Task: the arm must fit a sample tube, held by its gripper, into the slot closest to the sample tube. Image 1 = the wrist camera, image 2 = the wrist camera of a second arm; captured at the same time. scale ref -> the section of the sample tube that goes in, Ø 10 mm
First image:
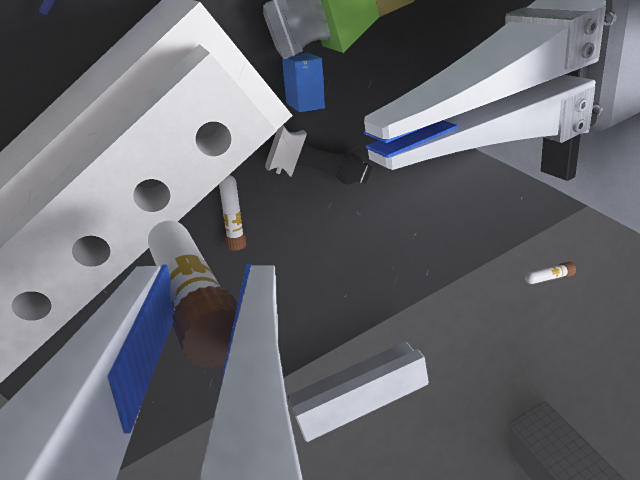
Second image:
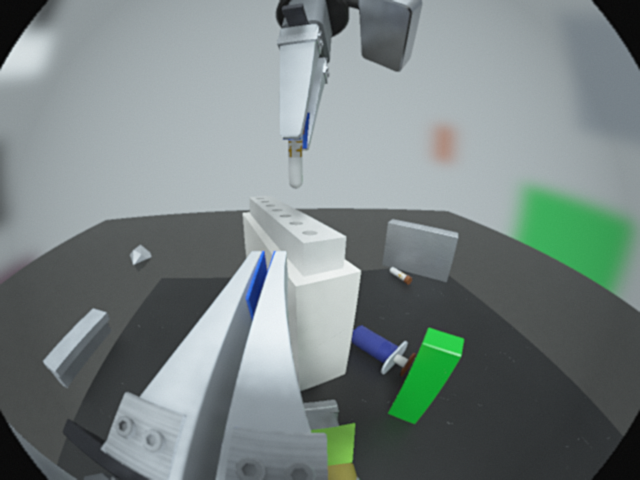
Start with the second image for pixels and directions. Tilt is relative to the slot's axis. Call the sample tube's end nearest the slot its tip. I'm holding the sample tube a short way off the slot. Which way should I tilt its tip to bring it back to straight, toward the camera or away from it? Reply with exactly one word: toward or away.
toward
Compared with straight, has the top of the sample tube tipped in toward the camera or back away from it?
It has tipped 7 degrees in toward the camera.
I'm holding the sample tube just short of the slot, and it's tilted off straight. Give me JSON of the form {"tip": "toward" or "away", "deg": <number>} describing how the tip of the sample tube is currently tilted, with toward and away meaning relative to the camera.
{"tip": "away", "deg": 7}
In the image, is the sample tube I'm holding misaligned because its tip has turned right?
Yes
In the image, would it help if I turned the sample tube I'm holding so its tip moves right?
No
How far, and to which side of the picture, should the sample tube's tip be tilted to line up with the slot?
2° to the left
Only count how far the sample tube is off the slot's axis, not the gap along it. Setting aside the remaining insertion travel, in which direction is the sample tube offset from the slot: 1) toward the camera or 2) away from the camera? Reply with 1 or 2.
1
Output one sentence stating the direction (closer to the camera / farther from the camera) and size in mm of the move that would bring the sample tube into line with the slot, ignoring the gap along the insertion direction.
Move it 1.8 mm farther from the camera.
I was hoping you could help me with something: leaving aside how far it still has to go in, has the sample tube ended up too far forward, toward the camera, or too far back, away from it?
forward
